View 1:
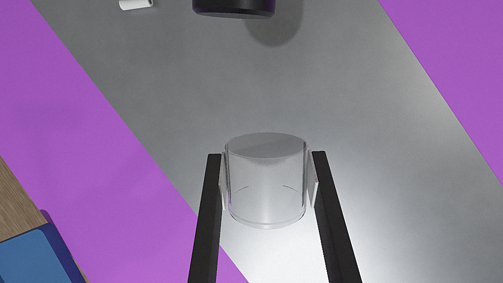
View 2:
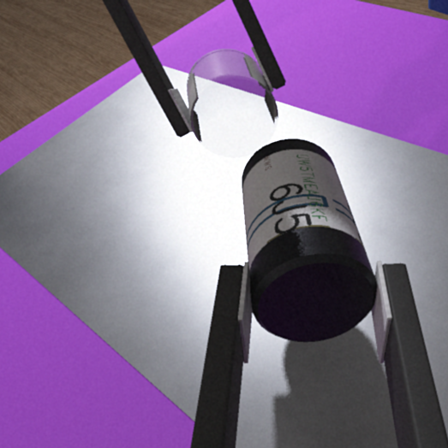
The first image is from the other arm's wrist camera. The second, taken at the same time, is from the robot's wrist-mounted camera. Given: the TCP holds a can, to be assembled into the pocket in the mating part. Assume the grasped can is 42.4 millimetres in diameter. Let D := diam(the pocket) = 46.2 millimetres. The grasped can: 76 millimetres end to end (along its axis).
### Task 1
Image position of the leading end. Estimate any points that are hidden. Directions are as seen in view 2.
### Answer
[288, 178]
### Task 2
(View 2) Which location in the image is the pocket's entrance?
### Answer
[235, 119]
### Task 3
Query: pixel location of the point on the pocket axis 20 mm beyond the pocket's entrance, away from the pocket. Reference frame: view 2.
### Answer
[240, 136]
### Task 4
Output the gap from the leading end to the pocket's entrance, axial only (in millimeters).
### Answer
69.4
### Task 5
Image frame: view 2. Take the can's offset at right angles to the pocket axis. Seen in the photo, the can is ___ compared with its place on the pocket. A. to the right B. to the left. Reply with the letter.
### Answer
A
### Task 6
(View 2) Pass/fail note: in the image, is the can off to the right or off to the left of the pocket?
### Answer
Off to the right
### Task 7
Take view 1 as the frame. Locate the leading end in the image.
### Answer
[233, 16]
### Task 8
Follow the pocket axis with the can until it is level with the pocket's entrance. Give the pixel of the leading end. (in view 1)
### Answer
[239, 142]
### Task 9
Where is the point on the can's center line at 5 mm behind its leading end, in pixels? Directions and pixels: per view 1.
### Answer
[234, 5]
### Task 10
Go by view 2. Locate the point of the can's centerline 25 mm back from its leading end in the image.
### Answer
[295, 212]
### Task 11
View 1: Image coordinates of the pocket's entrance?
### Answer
[265, 143]
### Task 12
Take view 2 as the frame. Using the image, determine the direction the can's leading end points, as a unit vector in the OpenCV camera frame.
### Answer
[-0.12, -0.65, 0.75]
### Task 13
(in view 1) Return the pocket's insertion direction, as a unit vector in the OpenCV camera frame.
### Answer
[0.03, 0.95, 0.31]
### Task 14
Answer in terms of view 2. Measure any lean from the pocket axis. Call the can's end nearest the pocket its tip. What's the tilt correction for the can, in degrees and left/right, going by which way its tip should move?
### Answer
5° left
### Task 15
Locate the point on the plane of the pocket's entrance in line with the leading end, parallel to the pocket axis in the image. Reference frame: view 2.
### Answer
[262, 110]
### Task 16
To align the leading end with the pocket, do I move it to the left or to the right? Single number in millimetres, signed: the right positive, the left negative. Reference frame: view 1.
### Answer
+15.4
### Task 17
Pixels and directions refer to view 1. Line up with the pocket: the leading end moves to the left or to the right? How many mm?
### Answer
15.4 mm right
